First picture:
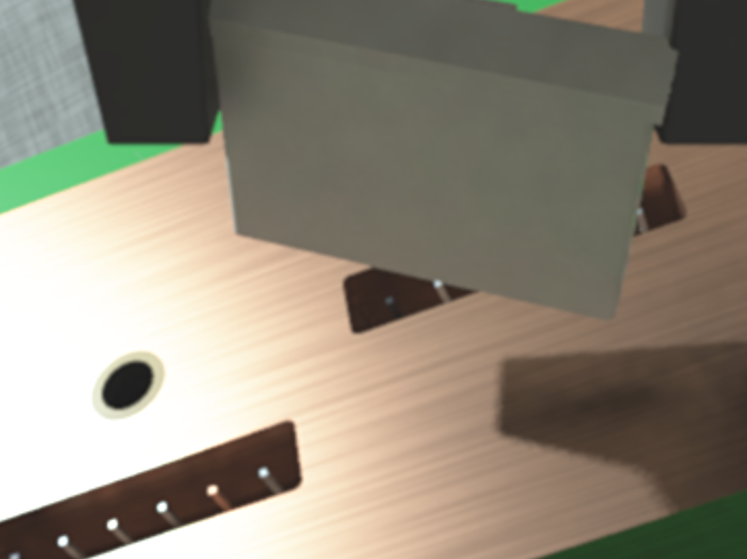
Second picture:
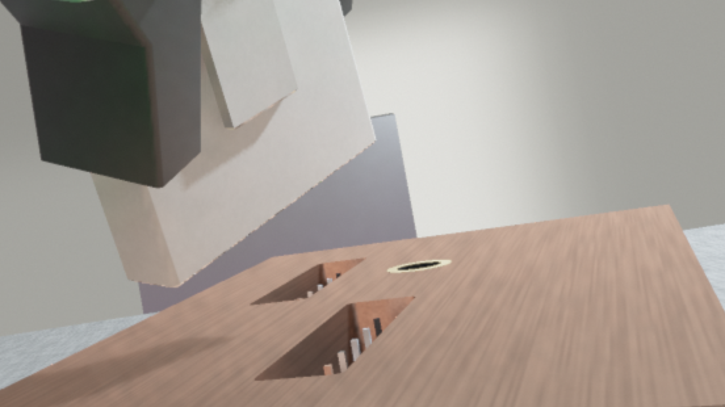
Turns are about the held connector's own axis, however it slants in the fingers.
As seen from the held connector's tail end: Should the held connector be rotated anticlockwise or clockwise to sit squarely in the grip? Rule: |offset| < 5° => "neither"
Anticlockwise
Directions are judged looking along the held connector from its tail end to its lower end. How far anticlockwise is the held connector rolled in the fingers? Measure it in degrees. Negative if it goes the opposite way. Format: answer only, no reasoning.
-17
